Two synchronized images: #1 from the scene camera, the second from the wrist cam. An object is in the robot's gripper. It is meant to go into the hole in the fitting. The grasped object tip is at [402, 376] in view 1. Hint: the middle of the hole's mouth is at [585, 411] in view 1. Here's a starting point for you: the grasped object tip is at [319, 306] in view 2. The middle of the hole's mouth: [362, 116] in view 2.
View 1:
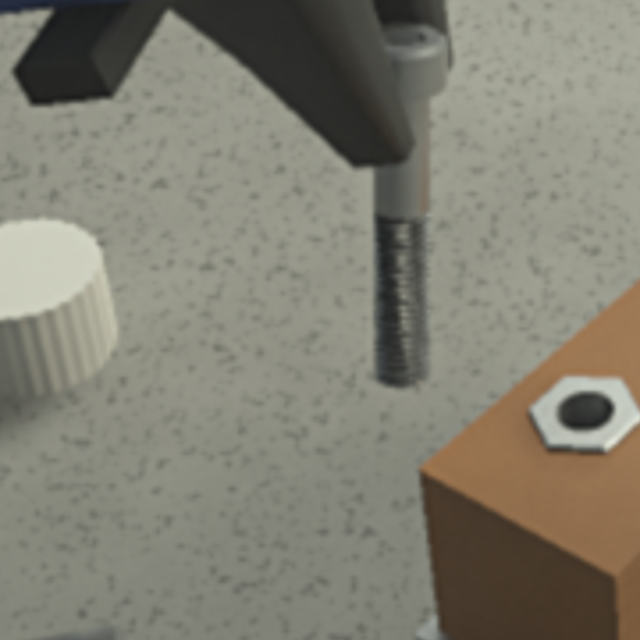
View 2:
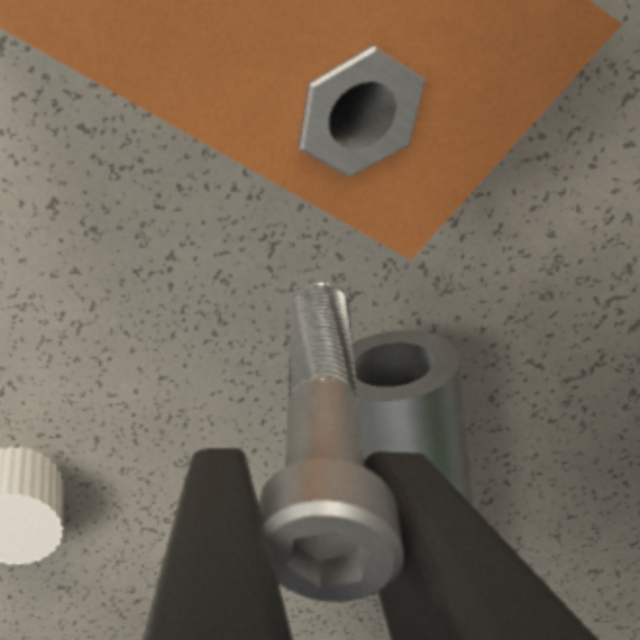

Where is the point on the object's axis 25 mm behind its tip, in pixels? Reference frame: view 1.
[401, 218]
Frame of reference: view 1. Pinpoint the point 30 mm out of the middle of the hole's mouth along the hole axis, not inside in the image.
[574, 254]
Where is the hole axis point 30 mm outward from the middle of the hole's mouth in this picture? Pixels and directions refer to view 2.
[469, 191]
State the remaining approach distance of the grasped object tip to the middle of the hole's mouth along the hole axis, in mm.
3.1 mm
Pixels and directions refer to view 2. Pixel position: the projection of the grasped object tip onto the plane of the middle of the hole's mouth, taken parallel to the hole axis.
[313, 296]
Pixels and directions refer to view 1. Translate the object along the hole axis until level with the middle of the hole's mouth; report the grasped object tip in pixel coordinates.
[404, 391]
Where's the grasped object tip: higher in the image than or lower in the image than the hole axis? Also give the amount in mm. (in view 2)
26.3 mm lower
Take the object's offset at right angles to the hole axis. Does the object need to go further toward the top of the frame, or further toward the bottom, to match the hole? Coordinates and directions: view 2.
Further toward the top
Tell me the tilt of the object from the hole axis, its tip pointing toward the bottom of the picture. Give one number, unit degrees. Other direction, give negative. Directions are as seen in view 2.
0
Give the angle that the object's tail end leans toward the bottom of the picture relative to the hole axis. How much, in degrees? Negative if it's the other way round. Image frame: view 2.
0
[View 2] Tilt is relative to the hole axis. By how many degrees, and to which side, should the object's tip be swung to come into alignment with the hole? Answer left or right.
15 degrees, left
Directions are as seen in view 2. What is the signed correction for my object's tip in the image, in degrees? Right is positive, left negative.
-15°
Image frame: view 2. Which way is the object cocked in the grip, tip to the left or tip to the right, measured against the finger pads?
right
